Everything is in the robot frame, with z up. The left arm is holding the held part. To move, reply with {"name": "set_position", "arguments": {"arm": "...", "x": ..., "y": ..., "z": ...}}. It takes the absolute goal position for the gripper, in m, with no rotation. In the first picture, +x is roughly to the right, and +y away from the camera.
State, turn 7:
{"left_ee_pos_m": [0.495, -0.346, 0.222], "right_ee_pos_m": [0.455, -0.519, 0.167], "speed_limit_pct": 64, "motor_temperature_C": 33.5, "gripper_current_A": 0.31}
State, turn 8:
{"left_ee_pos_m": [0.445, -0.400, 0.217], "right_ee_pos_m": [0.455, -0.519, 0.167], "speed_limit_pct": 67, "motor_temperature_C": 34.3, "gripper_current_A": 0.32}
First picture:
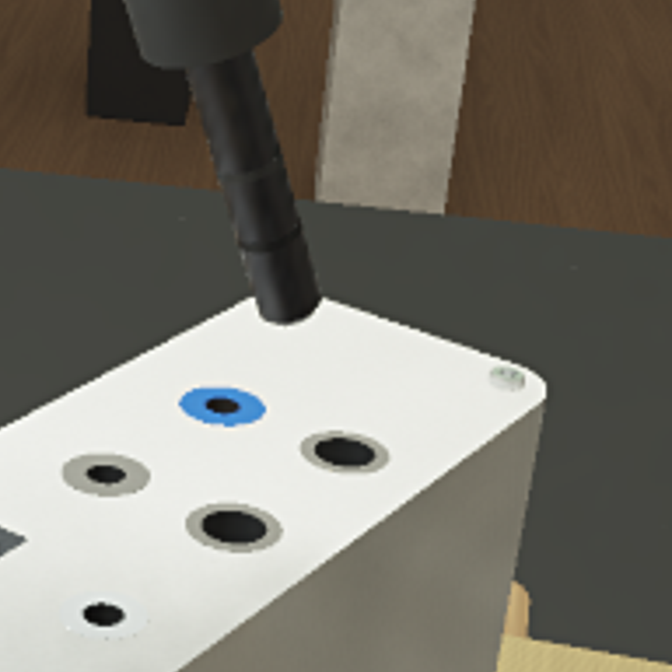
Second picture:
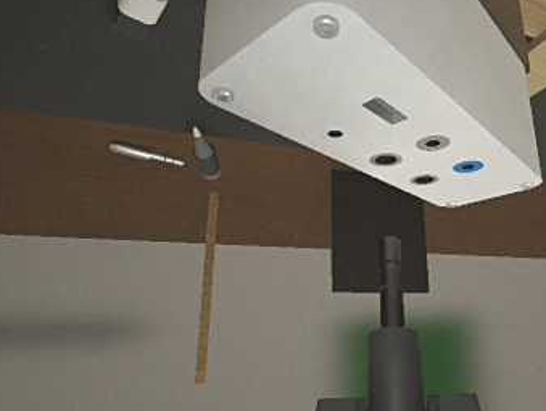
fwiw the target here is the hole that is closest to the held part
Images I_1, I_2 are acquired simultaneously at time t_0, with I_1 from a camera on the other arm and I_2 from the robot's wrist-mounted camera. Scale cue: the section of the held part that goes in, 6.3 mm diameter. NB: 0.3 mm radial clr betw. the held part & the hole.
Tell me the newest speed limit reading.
67%
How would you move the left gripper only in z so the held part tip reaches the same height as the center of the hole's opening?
{"name": "set_position", "arguments": {"arm": "left", "x": 0.445, "y": -0.400, "z": 0.193}}
